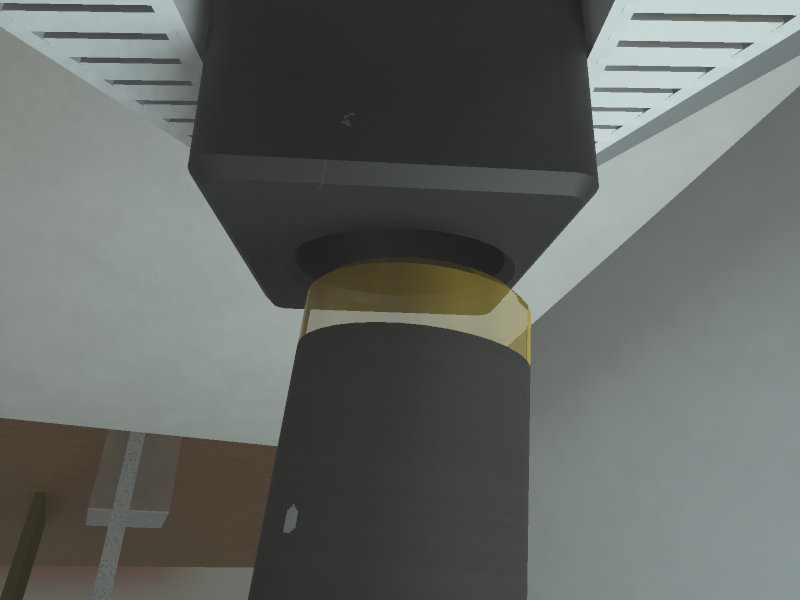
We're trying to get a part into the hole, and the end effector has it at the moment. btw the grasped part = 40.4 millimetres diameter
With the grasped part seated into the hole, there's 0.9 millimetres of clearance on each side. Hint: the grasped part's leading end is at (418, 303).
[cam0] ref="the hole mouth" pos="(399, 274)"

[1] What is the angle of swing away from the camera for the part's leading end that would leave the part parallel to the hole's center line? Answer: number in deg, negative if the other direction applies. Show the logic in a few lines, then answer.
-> If it were straight, the part would be seen about 74° from end-on
It's seen about 67° from end-on
Its tail end leans 74 - 67 = 7° towards the camera, so its leading end points away from the camera
=> -7
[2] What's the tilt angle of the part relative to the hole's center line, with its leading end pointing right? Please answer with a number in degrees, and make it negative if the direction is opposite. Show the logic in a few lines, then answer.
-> Leading end at (418, 303)
30 mm back along its center line: (400, 472)
If it were straight, that would be at (416, 474)
The difference has a component of 15.8 px left
At about 6.04 px/mm, that's 15.8 / 6.04 = 2.6 mm
Its tail end leans asin(2.6 / 30) = 5° that way, so its leading end points right
=> 5
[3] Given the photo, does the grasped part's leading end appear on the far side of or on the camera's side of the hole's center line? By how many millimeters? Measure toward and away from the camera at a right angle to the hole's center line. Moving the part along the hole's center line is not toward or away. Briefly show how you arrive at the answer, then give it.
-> Leading end at (418, 303), hole at (399, 274)
Gap along the axis ≈ 8.2 mm
Pushed straight in, it lands at (419, 261)
Its miss has a component of 13.5 px towards the camera
Scale that way ≈ 1.72 px/mm
Offset = 13.5 / 1.72 = 7.8 mm
=> Camera's side, 7.8 mm
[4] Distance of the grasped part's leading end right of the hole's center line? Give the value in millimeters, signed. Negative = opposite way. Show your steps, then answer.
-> Leading end at (418, 303), hole at (399, 274)
Gap along the axis ≈ 8.2 mm
Pushed straight in, it lands at (419, 261)
Its miss has a component of 19.4 px right
Scale that way ≈ 5.1 px/mm
Offset = 19.4 / 5.1 = 3.8 mm
=> 3.8
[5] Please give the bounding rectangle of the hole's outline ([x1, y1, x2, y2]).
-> [294, 233, 504, 303]
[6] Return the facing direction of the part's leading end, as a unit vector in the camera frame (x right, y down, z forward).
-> [0.11, -0.91, 0.39]
